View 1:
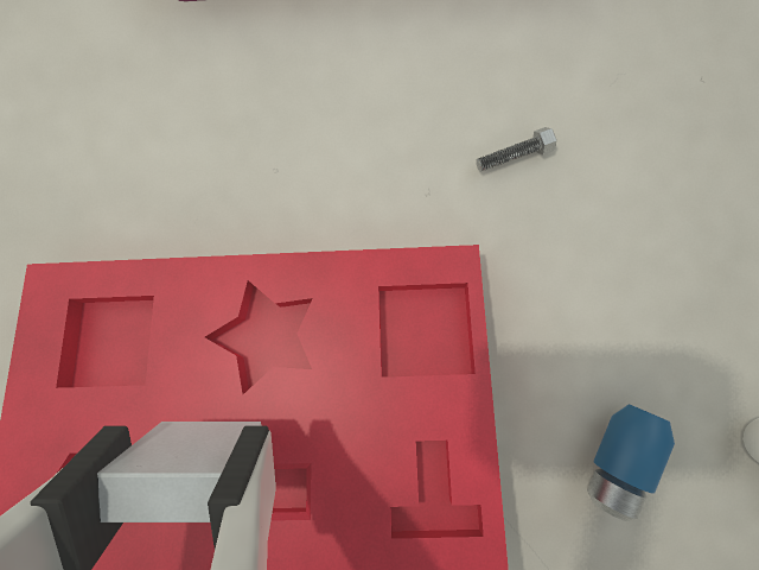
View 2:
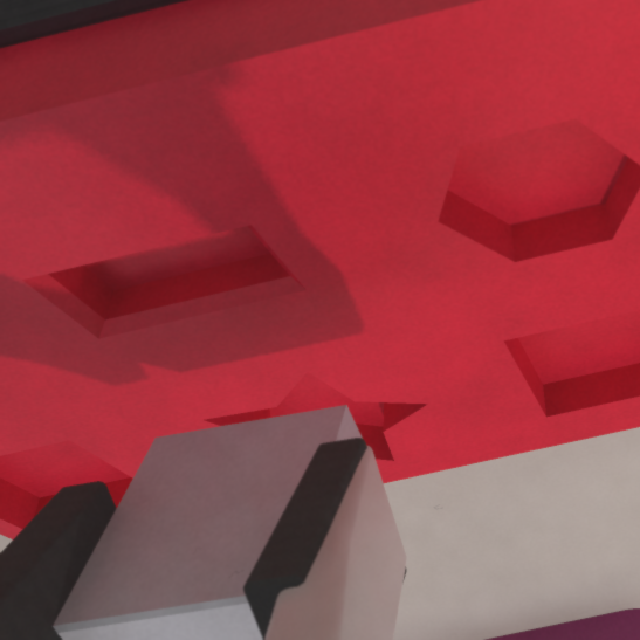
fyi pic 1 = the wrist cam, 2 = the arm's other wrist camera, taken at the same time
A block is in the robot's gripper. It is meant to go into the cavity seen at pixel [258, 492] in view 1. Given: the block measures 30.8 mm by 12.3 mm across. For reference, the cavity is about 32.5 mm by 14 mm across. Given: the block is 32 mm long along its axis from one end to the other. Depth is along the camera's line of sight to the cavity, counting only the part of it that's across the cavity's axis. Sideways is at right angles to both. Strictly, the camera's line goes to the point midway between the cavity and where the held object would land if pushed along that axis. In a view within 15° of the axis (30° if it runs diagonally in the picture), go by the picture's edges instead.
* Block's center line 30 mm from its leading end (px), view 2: (196, 625)
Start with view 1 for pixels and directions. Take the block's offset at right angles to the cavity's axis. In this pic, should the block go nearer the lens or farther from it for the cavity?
Nearer
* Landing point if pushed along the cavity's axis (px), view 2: (281, 334)
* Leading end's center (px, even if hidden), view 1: (212, 440)
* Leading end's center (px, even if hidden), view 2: (266, 445)
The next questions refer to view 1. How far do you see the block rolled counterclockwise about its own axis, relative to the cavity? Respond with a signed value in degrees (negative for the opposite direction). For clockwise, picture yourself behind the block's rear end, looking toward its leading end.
-2
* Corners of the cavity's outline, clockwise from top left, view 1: (213, 471), (305, 469), (304, 513), (211, 515)
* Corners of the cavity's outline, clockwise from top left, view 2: (43, 284), (245, 235), (289, 286), (102, 330)
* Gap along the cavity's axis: 20.7 mm
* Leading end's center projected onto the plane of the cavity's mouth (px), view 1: (236, 434)
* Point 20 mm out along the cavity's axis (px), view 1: (237, 507)
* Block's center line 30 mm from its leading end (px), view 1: (165, 494)
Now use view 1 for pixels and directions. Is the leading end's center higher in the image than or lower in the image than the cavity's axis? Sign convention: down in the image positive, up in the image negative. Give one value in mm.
-21.2
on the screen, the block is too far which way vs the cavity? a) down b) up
b
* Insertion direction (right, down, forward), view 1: [0.04, 0.24, 0.97]
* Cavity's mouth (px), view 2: (170, 285)
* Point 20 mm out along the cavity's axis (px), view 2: (143, 400)
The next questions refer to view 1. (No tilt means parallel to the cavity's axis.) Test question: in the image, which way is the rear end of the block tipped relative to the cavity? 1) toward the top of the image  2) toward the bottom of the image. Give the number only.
2
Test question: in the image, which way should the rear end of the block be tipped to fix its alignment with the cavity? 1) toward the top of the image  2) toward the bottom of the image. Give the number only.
1
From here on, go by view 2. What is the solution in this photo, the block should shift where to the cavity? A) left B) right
A
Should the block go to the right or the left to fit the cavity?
It should go to the left.
